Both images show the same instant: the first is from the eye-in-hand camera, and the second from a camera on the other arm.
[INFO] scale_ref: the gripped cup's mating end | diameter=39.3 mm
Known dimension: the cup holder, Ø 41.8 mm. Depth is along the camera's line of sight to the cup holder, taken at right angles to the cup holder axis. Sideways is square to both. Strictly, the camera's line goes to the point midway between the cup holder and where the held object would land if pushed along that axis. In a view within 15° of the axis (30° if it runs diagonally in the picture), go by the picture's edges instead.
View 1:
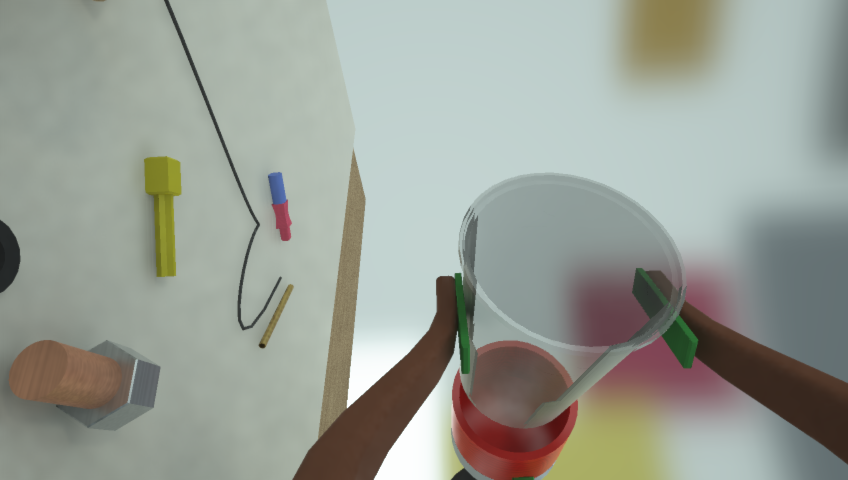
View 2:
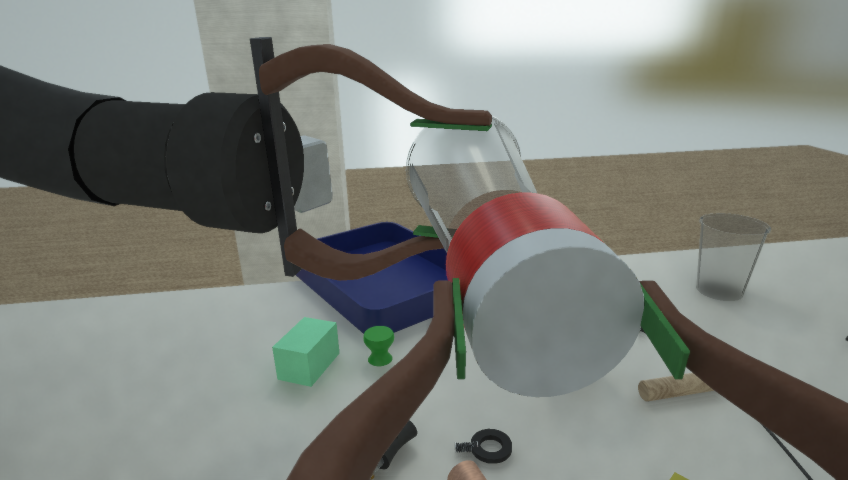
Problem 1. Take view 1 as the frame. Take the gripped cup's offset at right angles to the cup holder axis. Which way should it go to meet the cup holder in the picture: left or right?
Right
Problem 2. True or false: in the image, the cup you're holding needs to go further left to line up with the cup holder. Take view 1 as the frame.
False
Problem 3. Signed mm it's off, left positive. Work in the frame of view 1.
2 mm
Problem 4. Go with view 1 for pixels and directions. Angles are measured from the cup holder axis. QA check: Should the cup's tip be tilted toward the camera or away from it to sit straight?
The tip should be tilted 2.1° away from the camera.
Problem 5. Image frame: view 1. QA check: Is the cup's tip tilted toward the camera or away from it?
The tip is tilted 2.1° toward the camera.
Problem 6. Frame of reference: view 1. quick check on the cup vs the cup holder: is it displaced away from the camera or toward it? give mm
toward the camera, 1 mm
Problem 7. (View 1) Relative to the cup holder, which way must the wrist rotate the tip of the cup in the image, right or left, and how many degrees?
Right, 5.4 degrees
